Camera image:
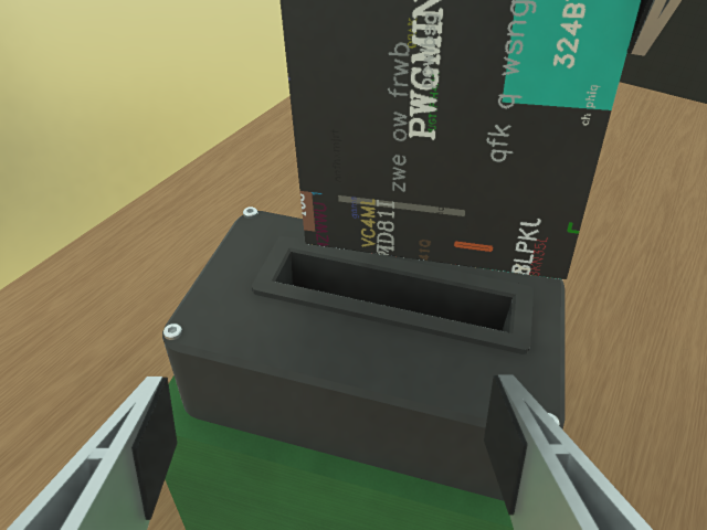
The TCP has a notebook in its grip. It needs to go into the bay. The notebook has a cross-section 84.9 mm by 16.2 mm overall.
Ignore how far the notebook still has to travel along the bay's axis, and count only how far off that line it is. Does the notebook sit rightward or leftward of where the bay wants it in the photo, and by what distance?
Rightward, 11.8 mm
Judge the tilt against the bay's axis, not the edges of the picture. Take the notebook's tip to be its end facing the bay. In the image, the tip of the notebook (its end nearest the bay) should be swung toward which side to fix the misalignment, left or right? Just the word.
left
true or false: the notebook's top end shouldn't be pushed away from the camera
true
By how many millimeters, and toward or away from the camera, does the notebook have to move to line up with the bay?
1.8 mm away from the camera.
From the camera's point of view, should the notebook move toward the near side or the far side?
Toward the far side.
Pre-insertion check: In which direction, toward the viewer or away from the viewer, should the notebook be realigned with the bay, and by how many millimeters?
Away from the viewer, 1.8 mm
